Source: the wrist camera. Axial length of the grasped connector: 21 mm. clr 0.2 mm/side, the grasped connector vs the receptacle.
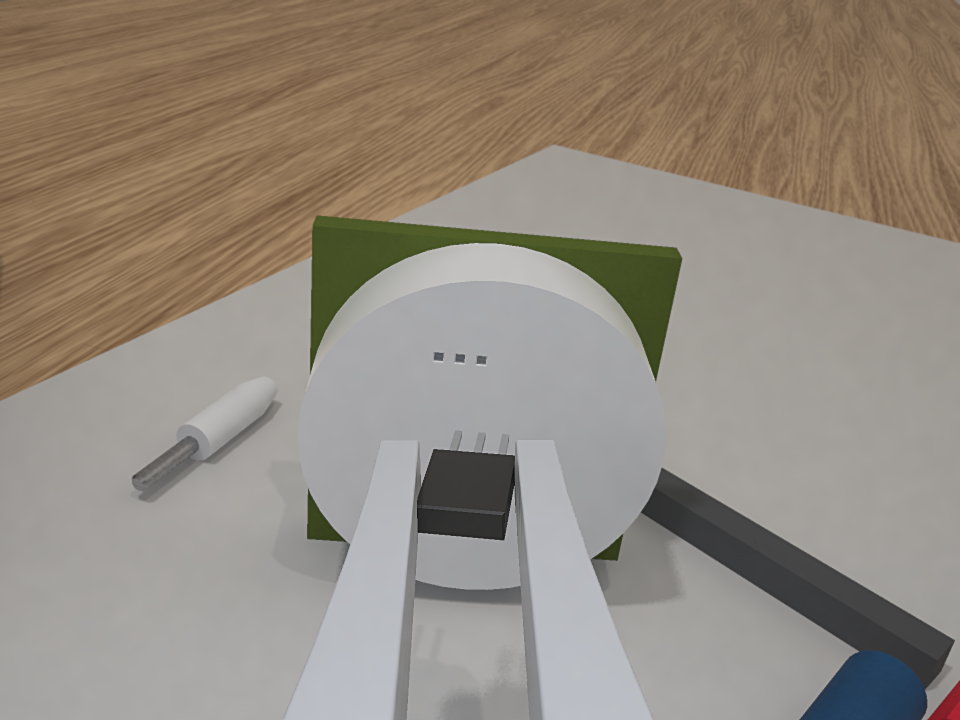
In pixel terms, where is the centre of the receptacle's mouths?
[460, 359]

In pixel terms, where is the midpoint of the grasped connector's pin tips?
[482, 435]

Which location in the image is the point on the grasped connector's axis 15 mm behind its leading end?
[467, 494]

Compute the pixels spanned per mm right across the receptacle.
6.1

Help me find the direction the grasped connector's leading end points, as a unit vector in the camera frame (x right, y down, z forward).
[0.14, -0.46, 0.88]

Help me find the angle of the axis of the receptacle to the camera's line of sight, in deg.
28

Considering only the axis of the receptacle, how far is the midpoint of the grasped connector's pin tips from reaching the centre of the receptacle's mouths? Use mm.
18.4 mm

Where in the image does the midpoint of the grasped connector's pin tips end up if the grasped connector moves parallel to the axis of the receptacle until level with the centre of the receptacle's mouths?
[480, 374]

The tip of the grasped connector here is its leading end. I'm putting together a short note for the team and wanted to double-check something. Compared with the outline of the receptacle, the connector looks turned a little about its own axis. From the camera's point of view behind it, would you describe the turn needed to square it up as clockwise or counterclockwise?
Clockwise

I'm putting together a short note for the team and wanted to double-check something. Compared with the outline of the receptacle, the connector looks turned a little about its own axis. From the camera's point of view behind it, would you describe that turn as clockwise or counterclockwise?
Counterclockwise

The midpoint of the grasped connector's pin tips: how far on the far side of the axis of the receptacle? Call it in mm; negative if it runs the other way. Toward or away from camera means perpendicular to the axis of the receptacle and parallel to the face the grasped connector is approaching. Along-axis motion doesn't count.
2.9

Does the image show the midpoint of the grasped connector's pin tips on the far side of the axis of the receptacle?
yes

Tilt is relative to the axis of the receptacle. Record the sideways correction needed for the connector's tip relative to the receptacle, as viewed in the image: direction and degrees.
Left, 9°

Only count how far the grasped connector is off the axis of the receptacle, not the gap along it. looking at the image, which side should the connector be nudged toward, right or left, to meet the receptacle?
left

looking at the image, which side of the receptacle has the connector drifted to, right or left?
right

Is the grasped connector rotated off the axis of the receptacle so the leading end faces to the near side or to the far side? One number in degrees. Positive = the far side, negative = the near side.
1
